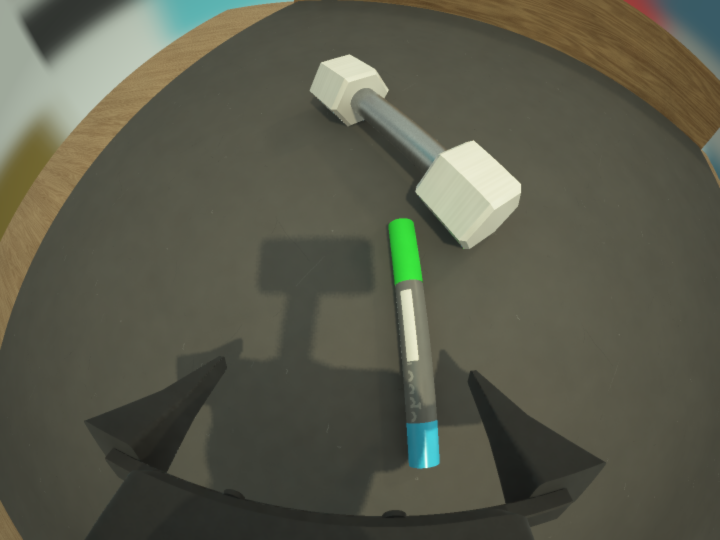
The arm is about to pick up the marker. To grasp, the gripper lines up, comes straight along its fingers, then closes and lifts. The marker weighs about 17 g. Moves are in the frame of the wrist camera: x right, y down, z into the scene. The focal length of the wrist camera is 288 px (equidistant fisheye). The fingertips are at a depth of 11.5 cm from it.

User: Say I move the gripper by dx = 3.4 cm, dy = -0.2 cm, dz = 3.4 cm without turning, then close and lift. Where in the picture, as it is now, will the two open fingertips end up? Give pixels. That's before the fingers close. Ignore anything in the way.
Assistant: [309, 343] and [501, 346]

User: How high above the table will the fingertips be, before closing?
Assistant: 0.6 cm

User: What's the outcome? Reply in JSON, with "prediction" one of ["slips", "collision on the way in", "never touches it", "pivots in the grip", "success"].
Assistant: {"prediction": "success"}

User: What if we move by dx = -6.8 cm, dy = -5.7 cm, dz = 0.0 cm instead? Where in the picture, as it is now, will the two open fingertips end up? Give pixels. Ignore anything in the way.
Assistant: [120, 243] and [308, 243]
